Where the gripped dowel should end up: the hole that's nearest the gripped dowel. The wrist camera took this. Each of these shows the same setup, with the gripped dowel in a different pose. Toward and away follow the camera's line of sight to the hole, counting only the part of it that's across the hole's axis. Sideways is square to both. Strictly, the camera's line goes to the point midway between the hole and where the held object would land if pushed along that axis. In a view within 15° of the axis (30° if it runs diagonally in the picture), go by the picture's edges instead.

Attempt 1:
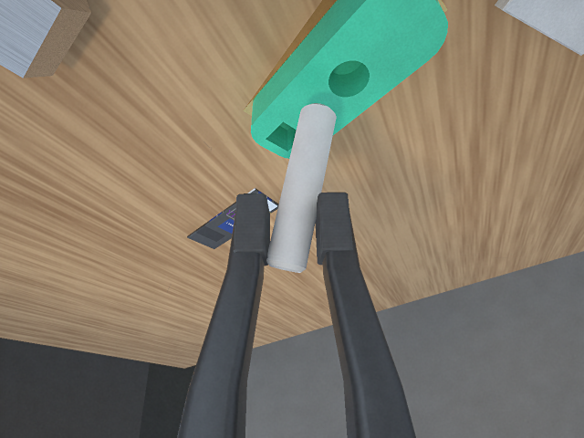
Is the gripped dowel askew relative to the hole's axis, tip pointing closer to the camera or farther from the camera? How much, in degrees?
12° closer
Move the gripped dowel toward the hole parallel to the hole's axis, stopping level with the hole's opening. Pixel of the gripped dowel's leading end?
(317, 92)

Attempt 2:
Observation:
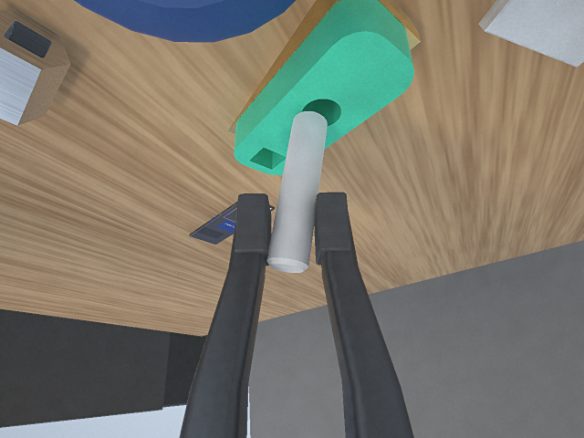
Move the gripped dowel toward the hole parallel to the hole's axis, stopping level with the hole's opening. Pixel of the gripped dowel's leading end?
(310, 118)

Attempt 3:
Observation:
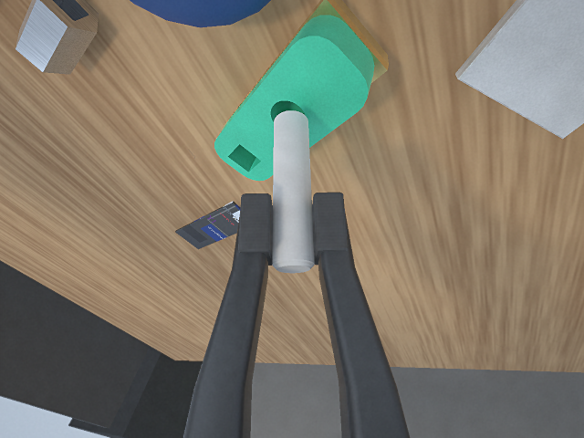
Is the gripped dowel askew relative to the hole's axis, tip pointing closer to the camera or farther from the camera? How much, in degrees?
5° closer
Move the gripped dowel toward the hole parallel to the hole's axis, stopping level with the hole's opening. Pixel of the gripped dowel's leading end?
(294, 112)

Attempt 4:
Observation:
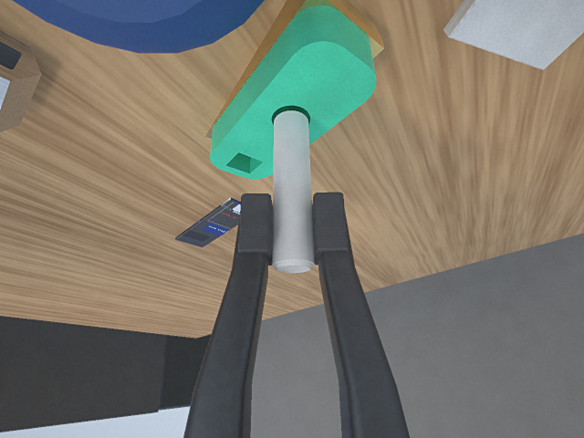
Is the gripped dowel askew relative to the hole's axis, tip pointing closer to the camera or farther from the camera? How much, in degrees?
0°
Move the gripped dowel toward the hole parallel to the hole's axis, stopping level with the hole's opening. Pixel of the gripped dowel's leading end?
(291, 119)

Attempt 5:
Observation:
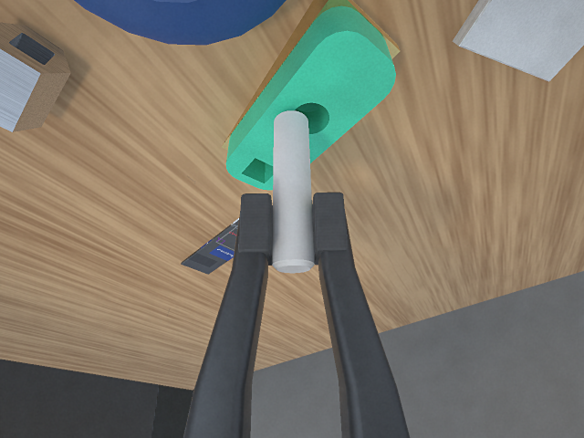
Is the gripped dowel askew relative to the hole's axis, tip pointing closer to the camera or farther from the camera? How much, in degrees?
10° closer
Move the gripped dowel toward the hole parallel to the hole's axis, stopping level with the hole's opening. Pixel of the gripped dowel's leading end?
(291, 117)
